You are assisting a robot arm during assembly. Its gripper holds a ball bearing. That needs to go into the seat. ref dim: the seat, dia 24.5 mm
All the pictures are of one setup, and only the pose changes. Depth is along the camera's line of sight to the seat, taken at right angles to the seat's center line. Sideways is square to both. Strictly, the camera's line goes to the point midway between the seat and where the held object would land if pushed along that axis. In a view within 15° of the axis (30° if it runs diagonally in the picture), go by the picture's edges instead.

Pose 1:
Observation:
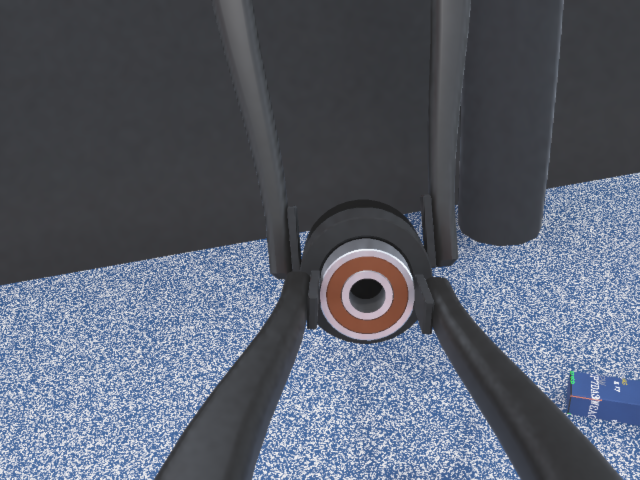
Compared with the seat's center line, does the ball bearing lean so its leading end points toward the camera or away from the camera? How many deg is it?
0.0°
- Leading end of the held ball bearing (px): (365, 282)

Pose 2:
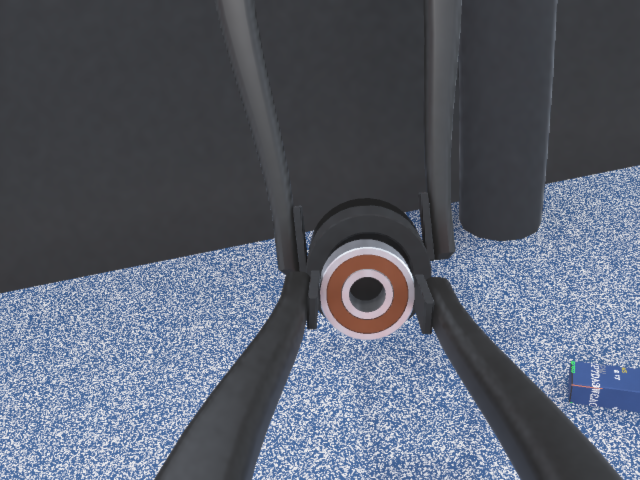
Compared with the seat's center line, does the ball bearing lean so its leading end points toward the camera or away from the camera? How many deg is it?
Away, 3.3°
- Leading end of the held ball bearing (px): (365, 283)

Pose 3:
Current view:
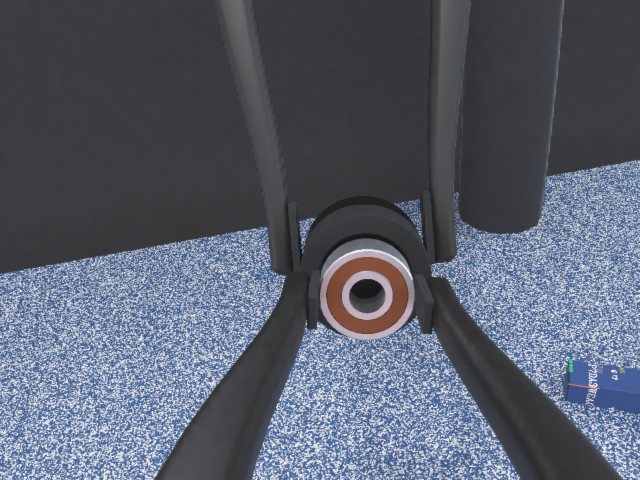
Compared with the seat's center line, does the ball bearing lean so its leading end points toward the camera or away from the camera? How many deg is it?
Away, 0.3°
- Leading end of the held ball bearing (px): (365, 282)

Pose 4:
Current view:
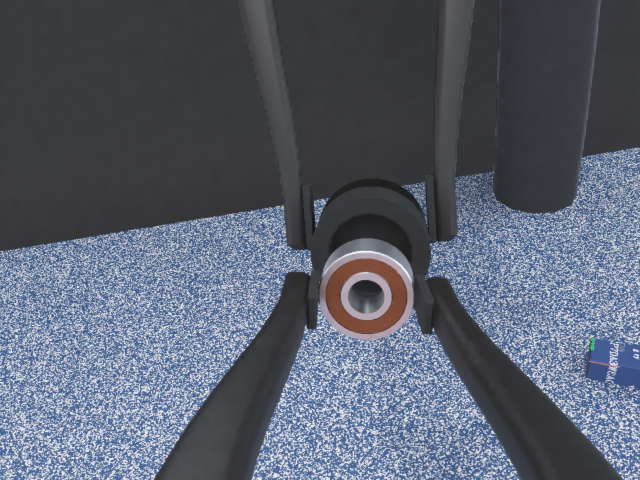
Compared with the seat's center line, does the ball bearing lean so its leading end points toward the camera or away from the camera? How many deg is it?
0.0°
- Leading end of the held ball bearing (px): (367, 281)

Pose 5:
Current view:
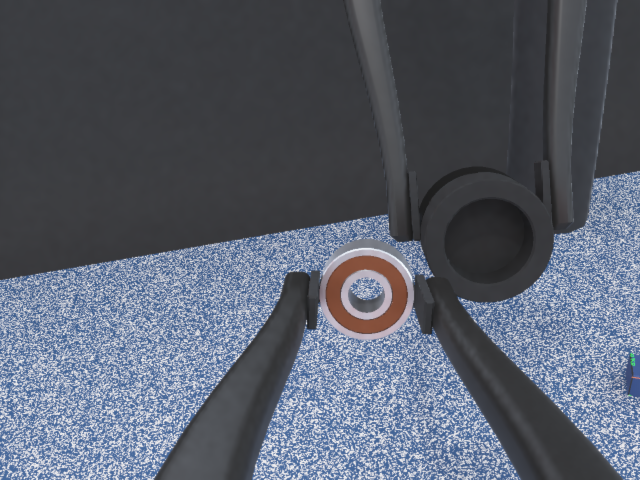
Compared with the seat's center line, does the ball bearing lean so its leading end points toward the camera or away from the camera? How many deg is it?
Away, 2.2°
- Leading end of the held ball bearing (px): (367, 283)

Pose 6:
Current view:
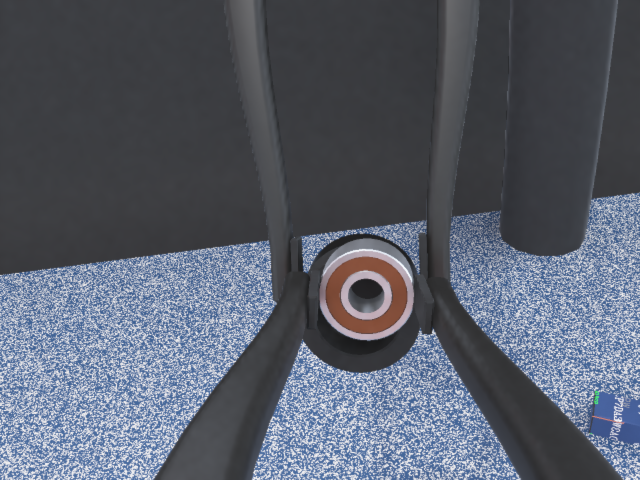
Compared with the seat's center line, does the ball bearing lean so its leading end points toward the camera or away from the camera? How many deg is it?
Away, 1.0°
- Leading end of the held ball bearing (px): (367, 282)

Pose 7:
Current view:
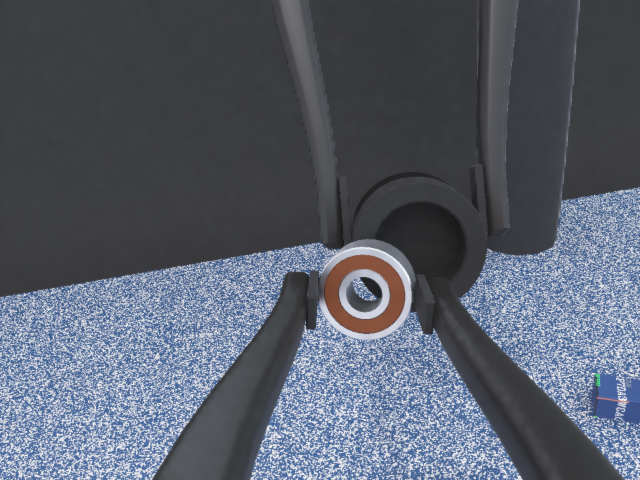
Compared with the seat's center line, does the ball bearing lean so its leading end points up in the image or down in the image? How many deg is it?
Down, 0.4°
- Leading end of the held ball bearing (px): (370, 283)

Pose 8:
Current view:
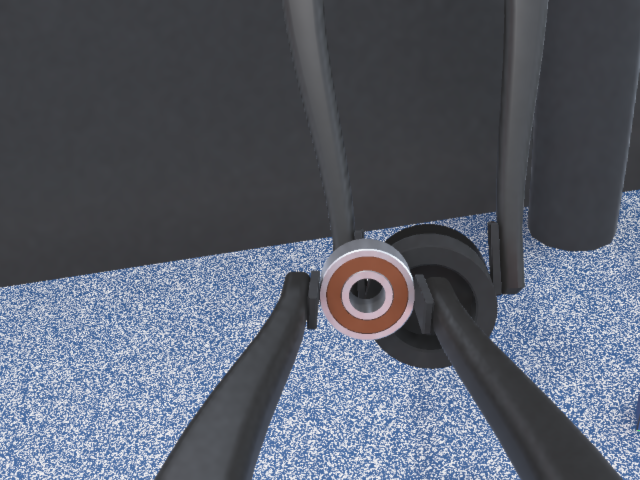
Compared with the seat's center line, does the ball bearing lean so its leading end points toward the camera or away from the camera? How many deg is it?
Away, 1.2°
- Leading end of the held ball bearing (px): (365, 282)
